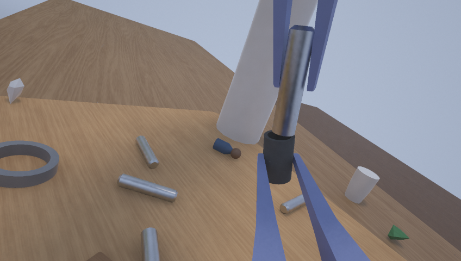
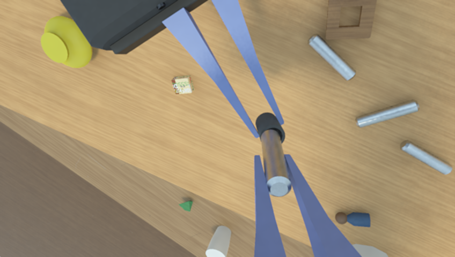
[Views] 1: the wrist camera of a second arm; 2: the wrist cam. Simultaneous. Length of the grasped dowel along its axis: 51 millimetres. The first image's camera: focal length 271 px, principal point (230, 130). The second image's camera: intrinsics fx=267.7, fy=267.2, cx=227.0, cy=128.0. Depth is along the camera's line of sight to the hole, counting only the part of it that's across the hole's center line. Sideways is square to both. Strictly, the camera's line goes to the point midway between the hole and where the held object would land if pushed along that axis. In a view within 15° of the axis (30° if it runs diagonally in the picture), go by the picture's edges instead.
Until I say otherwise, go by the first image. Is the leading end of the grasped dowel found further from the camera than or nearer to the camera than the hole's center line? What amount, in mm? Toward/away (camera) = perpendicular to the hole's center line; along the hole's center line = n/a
nearer, 0.8 mm
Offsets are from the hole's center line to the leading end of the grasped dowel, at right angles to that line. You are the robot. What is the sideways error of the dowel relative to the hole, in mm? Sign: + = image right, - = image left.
+1.5 mm
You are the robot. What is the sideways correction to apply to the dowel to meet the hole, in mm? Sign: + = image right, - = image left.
-1.5 mm
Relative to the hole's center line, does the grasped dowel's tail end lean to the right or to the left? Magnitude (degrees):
right, 6 deg
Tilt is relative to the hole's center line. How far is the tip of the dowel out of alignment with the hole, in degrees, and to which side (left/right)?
6 degrees, left
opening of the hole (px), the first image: (279, 135)
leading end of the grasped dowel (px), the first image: (282, 135)
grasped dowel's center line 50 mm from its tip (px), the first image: (302, 29)
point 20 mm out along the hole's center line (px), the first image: (282, 96)
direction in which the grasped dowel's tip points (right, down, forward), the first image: [-0.10, 0.92, 0.37]
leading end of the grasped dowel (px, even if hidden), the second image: (270, 136)
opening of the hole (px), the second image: (272, 136)
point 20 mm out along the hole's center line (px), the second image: (279, 151)
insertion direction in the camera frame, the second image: [-0.02, -0.38, 0.93]
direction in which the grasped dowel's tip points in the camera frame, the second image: [0.07, -0.42, 0.90]
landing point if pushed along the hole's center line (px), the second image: (269, 136)
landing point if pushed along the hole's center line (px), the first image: (282, 136)
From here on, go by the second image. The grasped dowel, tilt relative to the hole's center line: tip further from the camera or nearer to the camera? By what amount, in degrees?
nearer, 1 deg
